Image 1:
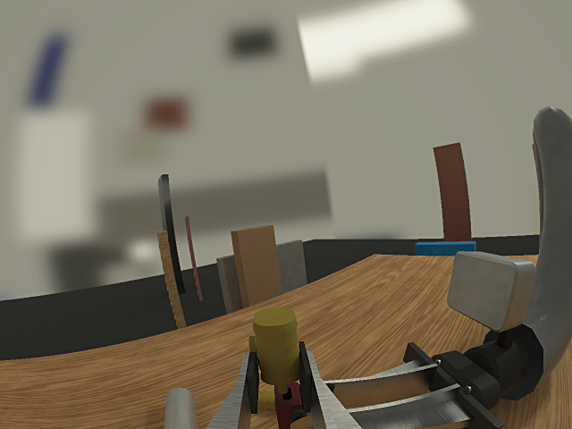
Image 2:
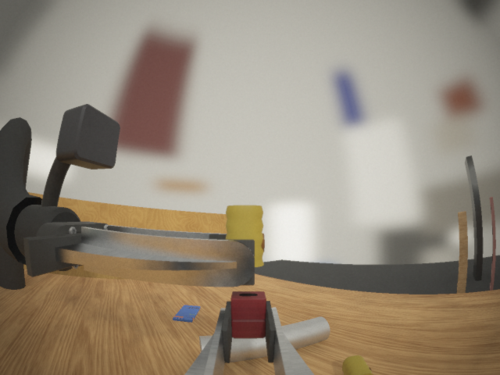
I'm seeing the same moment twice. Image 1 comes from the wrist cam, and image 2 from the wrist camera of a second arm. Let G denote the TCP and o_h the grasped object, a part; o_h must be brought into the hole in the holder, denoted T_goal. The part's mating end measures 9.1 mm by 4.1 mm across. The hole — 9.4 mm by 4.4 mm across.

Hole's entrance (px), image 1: [287, 393]
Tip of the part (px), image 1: [282, 388]
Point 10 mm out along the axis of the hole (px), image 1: [285, 379]
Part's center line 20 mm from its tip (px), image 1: [278, 355]
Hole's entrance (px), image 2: [248, 294]
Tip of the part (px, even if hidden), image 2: [244, 283]
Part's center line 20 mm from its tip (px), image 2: [244, 245]
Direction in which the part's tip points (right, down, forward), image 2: [0.01, 0.99, -0.17]
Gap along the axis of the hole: 5.8 mm
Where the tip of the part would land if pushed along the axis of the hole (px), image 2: [245, 293]
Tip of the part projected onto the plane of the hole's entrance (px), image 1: [284, 396]

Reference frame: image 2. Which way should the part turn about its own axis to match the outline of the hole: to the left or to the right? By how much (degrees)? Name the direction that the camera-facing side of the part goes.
0°

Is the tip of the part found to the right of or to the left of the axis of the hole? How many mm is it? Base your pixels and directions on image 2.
1.7 mm left

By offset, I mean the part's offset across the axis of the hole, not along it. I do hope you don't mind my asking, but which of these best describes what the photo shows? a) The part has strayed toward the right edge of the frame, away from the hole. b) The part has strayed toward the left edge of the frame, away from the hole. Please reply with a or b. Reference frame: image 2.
b

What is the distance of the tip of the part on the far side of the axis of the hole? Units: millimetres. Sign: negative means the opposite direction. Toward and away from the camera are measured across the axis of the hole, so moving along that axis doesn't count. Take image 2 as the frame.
1.6

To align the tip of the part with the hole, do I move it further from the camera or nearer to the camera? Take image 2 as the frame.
Nearer

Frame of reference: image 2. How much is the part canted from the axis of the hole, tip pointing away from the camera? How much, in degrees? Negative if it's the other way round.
0

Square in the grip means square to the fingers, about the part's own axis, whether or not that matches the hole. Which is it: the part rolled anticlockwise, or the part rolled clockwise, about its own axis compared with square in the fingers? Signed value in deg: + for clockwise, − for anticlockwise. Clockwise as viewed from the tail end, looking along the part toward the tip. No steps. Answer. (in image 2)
0

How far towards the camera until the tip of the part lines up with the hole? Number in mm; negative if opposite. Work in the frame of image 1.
-1.7

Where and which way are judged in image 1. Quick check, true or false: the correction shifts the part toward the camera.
False
